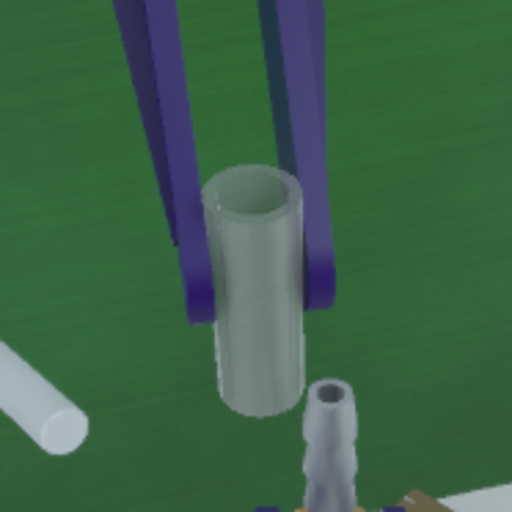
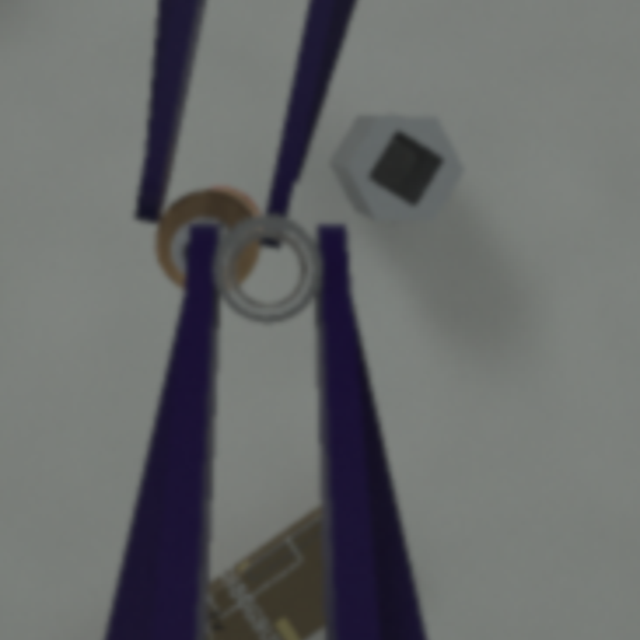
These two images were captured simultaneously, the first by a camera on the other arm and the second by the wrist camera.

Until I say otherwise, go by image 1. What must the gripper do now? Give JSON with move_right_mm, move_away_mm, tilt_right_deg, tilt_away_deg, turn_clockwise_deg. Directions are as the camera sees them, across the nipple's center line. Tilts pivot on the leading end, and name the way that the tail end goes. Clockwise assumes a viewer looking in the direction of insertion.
{"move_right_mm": 7.6, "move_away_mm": -0.7, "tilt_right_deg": -1, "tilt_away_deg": 4, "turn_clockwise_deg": 0}
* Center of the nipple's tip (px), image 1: (330, 393)
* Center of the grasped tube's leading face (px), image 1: (261, 388)
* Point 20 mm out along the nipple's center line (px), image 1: (330, 242)
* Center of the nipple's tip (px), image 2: (197, 252)
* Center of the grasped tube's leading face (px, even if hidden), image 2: (267, 270)
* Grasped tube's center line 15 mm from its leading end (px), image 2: (267, 269)
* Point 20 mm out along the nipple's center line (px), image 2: (186, 263)
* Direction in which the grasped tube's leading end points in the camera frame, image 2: [0.01, 0.12, 0.99]
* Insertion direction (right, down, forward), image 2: [0.01, 0.05, 1.00]
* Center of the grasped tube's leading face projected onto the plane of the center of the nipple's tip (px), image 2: (267, 270)
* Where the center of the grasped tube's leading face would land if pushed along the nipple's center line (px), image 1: (261, 391)
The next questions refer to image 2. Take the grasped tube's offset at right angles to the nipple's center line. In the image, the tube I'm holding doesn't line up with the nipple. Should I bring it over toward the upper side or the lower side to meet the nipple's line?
upper
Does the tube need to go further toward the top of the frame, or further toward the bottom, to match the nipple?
Further toward the top
